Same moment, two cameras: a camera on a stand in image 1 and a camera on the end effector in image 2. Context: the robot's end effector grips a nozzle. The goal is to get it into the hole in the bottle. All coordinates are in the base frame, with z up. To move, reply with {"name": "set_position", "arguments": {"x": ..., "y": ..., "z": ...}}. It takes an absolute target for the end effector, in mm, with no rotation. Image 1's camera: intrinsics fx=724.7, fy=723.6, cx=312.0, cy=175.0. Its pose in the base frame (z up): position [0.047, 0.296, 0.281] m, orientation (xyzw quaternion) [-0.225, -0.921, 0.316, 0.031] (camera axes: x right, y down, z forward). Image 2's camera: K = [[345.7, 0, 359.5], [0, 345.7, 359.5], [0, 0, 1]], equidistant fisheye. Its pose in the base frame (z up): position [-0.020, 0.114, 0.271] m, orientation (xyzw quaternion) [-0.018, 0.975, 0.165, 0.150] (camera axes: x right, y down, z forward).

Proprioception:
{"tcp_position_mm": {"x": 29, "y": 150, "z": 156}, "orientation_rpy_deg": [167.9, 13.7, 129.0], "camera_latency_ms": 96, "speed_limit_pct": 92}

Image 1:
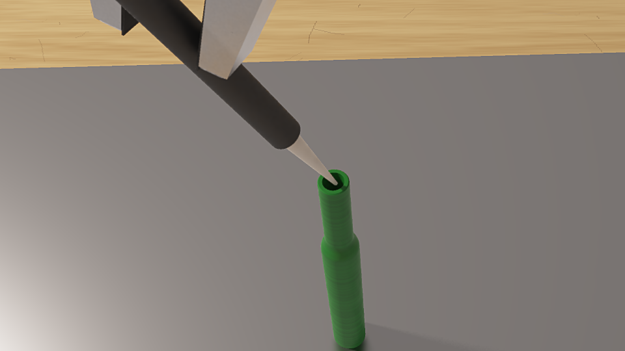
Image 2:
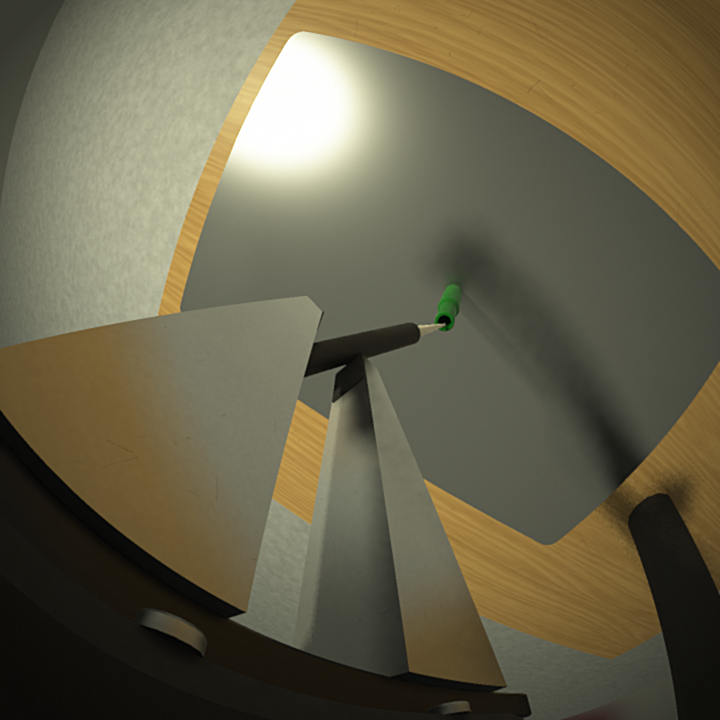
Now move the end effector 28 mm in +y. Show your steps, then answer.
Now at {"x": 29, "y": 150, "z": 156}
Move by {"x": 0, "y": 28, "z": 0}
x: 29 + 0 = 29
y: 150 + 28 = 178
z: 156 + 0 = 156
So: {"name": "set_position", "arguments": {"x": 29, "y": 178, "z": 156}}
